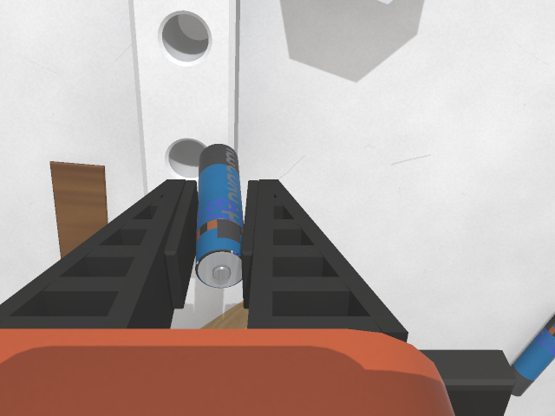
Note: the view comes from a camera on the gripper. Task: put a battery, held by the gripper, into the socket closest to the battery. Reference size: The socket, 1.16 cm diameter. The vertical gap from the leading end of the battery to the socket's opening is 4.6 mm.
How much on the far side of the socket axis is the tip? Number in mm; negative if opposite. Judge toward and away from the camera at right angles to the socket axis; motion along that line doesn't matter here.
-5

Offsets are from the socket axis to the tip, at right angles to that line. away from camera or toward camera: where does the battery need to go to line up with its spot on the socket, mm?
away from camera, 5 mm

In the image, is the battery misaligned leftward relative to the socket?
No

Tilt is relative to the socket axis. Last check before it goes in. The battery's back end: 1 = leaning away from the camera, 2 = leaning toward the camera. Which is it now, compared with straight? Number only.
1

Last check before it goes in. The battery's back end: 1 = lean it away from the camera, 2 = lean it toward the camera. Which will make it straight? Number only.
2

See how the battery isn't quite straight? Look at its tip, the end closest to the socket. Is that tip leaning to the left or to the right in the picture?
Left

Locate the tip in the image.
(218, 160)

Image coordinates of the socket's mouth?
(188, 160)

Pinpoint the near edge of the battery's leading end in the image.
(223, 144)

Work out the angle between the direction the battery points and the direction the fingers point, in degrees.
7.3

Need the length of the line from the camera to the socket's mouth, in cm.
14.7 cm

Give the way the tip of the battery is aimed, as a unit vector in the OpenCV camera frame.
[-0.11, -0.58, 0.81]

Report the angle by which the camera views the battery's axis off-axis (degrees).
30.1

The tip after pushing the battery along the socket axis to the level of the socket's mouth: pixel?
(219, 153)

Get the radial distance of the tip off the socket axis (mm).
9
